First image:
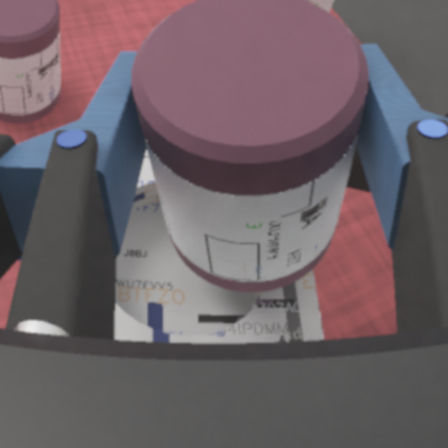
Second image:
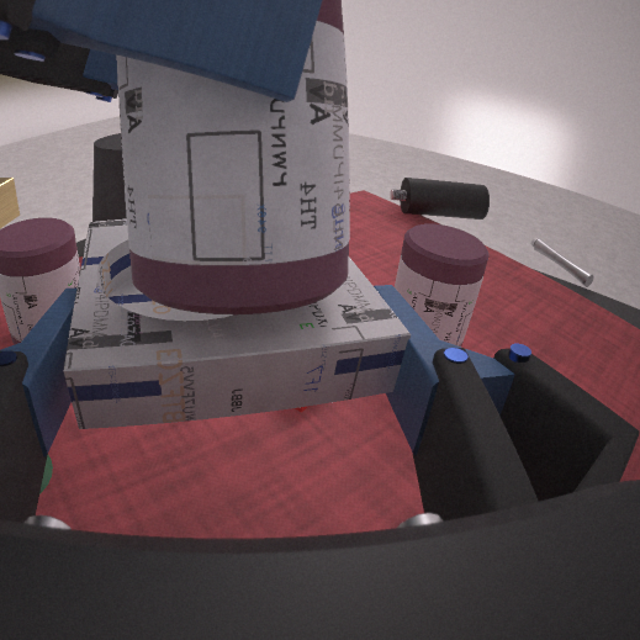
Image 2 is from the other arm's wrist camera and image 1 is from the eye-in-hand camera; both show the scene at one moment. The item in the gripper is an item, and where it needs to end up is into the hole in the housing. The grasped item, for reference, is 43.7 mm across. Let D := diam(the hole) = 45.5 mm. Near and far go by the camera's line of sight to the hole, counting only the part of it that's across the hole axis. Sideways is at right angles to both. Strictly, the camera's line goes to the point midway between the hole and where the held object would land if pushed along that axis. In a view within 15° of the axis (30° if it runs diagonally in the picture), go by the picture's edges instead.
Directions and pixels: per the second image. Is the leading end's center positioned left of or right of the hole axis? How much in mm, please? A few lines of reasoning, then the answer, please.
Leading end at (240, 280), hole at (191, 265)
Gap along the axis ≈ 5.2 mm
Pushed straight in, it lands at (239, 301)
Its miss has a component of 47.9 px right
Scale that way ≈ 4.46 px/mm
Offset = 47.9 / 4.46 = 10.7 mm
So: 10.7 mm right
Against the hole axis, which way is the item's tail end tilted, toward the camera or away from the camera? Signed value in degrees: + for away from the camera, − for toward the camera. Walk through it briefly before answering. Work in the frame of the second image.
If it were straight, the item would be seen about 59° from end-on
It's seen about 74° from end-on
Its tail end leans 74 - 59 = 15° away from the camera, so its leading end points toward the camera
So: 15
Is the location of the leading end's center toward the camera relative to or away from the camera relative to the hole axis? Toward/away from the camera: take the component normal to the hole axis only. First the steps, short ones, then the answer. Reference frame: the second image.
The second image: leading end at (240, 280), hole at (191, 265)
The first image: leading end at (251, 218), hole at (184, 252)
Let g be the gap along the axis, d the offset away from the second image's camera, and s the offset to the right in the second image
s ≈ 10.7 mm
In the second image it looks -3.4 mm out along the axis: 0.87 g + 0.48 d - 0.03 s = -3.4
In the first image it looks 13.7 mm across the axis (right is positive): -0.98 d - 0.18 s = 13.7
Solving: g = 5.3 mm, d = -15.9 mm
So: toward
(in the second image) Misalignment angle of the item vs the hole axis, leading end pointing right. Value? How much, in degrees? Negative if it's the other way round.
2
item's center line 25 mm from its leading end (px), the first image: (251, 165)
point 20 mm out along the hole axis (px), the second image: (189, 185)
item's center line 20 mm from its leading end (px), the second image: (236, 182)
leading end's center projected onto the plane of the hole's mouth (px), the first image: (247, 228)
